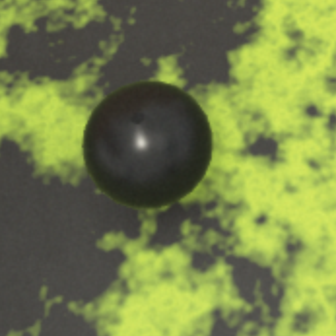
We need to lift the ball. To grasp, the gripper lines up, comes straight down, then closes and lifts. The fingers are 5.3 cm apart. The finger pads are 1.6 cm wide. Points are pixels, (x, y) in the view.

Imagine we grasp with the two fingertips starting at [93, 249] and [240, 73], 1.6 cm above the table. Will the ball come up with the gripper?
Yes
